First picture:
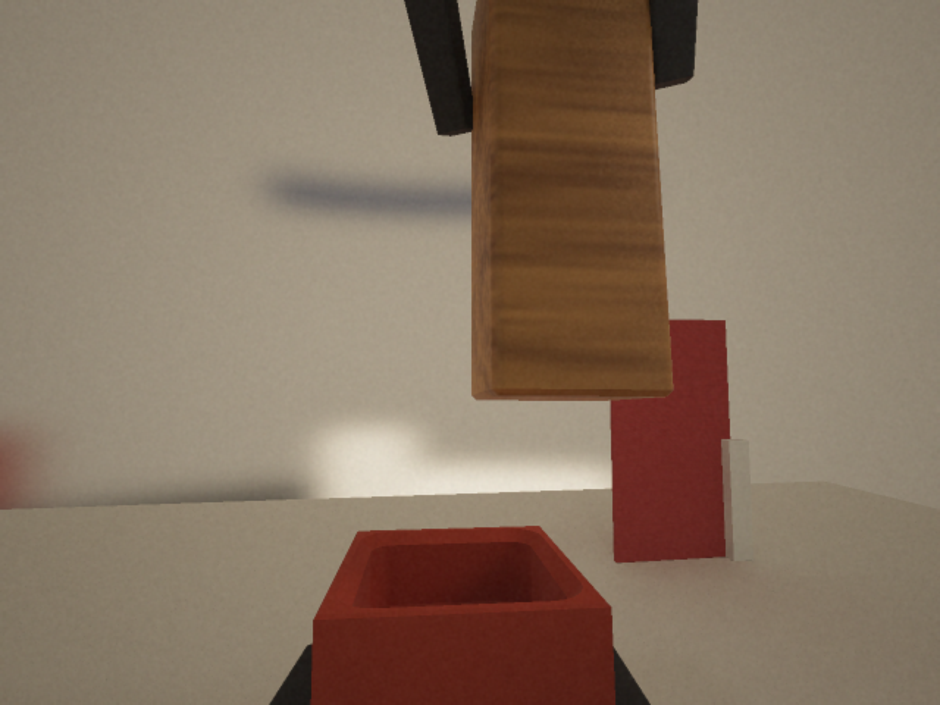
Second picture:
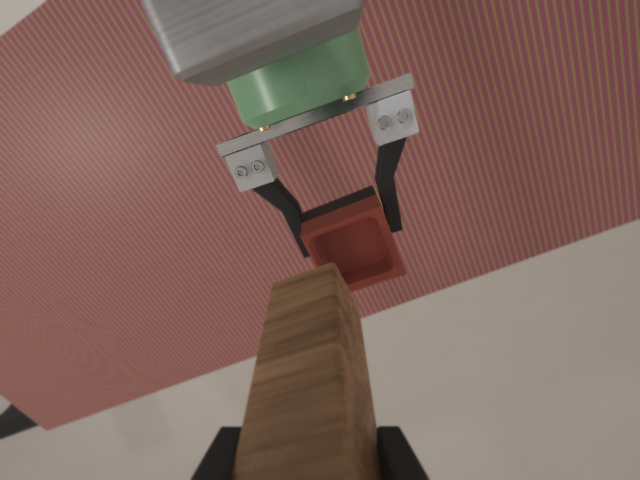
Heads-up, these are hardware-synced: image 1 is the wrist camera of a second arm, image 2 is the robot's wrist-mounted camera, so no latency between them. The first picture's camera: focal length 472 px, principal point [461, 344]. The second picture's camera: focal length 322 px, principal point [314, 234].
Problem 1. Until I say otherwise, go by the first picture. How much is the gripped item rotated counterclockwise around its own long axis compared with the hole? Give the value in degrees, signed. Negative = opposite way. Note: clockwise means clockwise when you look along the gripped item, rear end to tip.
+1
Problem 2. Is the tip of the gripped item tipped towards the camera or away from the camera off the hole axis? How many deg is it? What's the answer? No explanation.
towards, 2 degrees
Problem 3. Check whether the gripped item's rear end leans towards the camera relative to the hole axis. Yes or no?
no
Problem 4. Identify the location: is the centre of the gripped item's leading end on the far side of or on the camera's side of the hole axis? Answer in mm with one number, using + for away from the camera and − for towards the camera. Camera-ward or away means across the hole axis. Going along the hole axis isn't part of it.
-1.4
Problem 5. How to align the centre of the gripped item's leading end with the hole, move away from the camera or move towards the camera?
away
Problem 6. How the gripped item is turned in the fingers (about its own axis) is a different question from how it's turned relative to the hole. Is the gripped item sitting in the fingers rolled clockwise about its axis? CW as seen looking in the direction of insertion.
no
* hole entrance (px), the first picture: [456, 559]
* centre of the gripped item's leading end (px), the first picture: [559, 398]
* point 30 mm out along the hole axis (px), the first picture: [455, 374]
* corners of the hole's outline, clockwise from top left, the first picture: [373, 535], [527, 530], [575, 593], [347, 602]
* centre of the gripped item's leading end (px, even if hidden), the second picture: [316, 297]
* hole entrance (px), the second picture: [354, 256]
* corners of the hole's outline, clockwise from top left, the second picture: [310, 240], [376, 216], [396, 271], [336, 291]
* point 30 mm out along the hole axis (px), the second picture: [362, 299]
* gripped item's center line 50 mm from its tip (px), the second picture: [313, 431]
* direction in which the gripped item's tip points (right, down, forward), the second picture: [0.02, -0.49, 0.87]
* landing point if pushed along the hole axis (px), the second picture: [317, 260]
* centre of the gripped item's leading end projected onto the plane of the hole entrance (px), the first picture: [563, 564]
